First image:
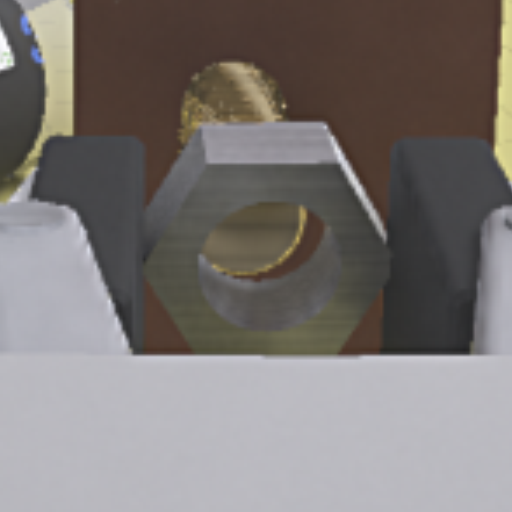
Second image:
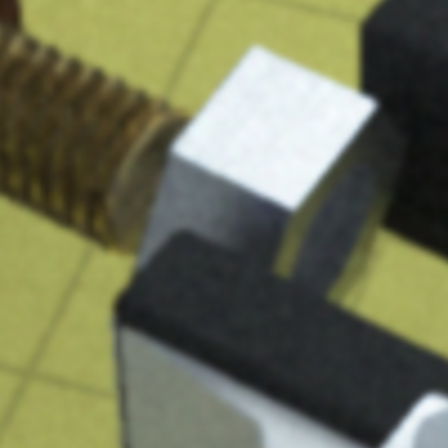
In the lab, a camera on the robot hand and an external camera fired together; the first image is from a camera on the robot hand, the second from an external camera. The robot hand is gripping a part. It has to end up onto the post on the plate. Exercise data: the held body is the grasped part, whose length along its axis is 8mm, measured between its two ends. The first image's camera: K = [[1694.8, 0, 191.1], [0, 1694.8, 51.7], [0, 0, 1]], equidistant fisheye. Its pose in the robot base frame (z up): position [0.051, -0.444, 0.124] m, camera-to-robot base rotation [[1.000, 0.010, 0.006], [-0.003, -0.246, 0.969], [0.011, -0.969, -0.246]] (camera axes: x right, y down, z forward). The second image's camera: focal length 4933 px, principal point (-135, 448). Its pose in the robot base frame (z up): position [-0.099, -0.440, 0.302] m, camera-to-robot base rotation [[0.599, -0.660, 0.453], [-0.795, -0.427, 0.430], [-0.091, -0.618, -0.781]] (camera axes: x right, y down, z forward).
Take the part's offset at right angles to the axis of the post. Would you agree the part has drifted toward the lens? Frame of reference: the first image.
Yes
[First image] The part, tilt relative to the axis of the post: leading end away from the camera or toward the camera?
toward
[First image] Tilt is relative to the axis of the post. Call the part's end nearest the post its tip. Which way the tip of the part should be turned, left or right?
It should be turned to the right.
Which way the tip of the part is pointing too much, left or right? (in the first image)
It points too much to the left.
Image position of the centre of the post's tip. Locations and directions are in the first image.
(242, 218)
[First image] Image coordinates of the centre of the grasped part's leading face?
(259, 220)
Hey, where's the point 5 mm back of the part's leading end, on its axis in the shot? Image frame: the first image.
(265, 247)
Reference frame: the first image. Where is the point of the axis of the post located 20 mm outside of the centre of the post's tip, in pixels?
(252, 320)
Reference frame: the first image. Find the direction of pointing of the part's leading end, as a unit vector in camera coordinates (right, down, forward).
[-0.06, -0.30, 0.95]
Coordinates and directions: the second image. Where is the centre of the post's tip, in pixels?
(158, 186)
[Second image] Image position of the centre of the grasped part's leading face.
(206, 183)
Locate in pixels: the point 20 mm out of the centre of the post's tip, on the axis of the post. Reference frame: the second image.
(440, 325)
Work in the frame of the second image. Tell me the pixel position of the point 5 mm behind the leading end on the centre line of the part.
(279, 217)
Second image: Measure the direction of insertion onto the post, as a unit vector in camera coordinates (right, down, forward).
[-0.80, -0.43, 0.43]
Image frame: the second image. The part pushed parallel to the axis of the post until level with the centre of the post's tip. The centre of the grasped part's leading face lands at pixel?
(168, 164)
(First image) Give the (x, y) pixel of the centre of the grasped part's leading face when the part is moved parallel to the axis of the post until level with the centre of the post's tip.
(257, 208)
